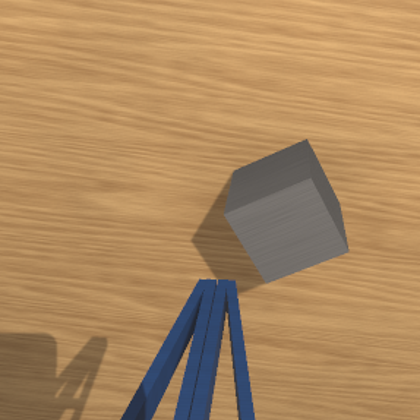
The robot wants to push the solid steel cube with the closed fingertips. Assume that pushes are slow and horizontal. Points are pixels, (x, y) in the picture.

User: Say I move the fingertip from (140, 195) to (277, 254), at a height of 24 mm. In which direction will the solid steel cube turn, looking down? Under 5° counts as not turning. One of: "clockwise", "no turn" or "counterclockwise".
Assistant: counterclockwise
